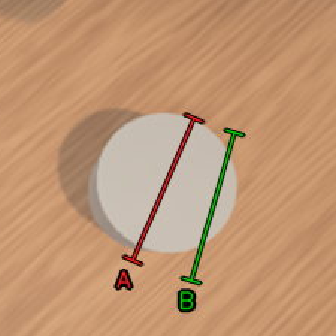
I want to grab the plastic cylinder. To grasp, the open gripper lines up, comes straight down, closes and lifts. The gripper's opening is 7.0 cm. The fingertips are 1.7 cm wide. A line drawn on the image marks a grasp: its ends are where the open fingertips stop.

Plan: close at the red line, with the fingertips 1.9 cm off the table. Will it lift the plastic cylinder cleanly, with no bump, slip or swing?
Yes.
